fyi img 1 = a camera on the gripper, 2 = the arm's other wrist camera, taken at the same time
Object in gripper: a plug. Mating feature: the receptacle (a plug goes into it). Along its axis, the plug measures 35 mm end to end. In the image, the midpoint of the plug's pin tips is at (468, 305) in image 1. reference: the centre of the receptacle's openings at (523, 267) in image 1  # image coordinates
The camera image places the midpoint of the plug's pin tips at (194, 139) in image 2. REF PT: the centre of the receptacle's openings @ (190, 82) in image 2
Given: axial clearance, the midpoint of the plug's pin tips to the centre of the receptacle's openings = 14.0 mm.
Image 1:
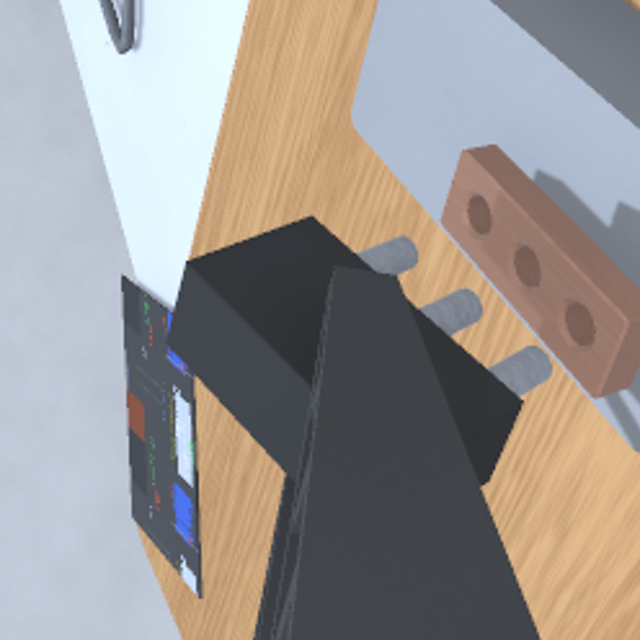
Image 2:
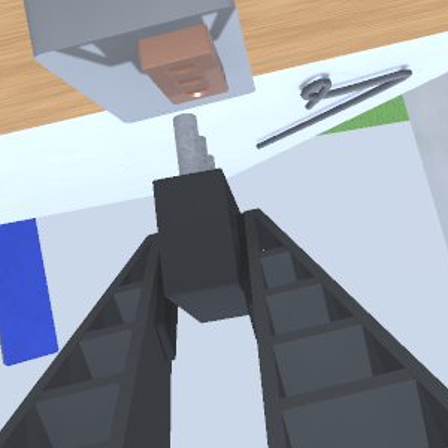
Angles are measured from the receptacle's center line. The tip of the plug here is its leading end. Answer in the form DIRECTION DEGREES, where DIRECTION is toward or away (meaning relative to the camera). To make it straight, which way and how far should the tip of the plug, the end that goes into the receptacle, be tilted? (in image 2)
toward 13
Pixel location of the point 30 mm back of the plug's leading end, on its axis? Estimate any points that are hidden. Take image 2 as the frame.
(213, 278)
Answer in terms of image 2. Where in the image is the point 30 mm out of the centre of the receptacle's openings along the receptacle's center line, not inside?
(220, 211)
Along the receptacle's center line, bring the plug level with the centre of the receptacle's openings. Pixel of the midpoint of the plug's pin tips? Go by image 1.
(548, 284)
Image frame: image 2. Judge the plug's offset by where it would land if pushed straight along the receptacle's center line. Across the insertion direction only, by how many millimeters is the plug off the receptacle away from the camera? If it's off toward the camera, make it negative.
-5.1 mm
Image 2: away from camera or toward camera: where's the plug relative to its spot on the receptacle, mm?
toward camera, 5.1 mm
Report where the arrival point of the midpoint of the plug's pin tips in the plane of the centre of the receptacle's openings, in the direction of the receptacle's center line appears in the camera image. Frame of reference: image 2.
(180, 78)
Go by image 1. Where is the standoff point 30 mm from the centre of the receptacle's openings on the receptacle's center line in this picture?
(344, 312)
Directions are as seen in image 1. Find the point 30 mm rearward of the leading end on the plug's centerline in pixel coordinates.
(305, 387)
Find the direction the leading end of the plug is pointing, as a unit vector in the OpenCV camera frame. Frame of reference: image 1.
[0.70, -0.15, 0.70]
